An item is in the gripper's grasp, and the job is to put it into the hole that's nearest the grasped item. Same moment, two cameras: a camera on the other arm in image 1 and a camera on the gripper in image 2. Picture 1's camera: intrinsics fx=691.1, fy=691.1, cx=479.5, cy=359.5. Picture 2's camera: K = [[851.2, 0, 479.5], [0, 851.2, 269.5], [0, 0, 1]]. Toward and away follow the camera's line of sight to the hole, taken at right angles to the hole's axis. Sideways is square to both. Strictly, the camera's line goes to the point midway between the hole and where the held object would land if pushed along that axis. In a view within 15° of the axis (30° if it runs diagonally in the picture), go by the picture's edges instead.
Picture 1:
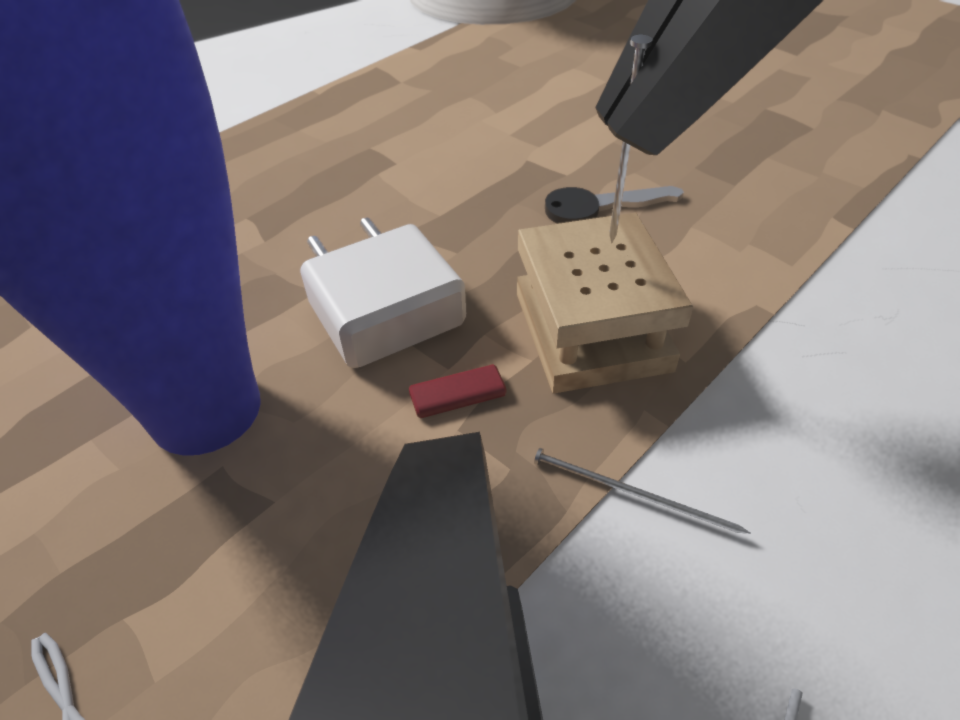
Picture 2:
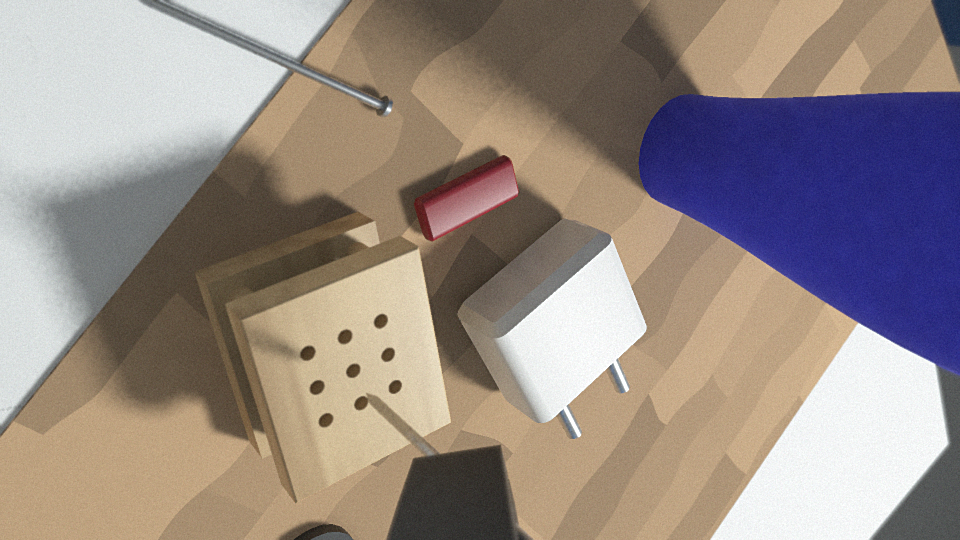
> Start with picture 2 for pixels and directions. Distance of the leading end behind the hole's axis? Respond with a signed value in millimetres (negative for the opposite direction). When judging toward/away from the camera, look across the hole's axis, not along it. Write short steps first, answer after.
Picture 2: leading end at (366, 393), hole at (353, 370)
Picture 1: leading end at (611, 243), hole at (604, 268)
Let g be the gap along the axis, d the offset away from picture 2's camera, and s the offset downward in picture 2
s ≈ 1.5 mm
In picture 2 it looks 4.7 mm out along the axis: 0.6 g + 0.8 d - 0.01 s = 4.7
In picture 1 it looks 1.1 mm across the axis (right is positive): -0.78 d + 0.63 s = 1.1
Solving: g = 8.1 mm, d = -0.2 mm
Answer: -0.2
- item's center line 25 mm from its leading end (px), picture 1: (623, 160)
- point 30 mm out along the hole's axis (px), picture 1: (617, 173)
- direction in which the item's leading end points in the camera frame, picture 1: [0.02, 0.67, 0.74]
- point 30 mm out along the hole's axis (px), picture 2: (433, 443)
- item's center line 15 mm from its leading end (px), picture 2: (406, 430)
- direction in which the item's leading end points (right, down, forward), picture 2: [-0.56, -0.31, 0.77]
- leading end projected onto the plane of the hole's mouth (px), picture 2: (347, 375)
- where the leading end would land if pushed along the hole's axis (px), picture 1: (608, 266)
